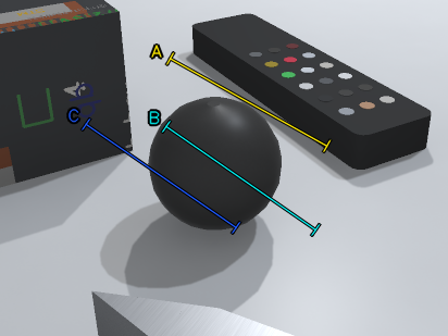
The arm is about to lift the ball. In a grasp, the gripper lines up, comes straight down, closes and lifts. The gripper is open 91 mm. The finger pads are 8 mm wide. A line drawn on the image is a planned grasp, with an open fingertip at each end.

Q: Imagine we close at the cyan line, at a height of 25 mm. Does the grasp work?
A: Yes.
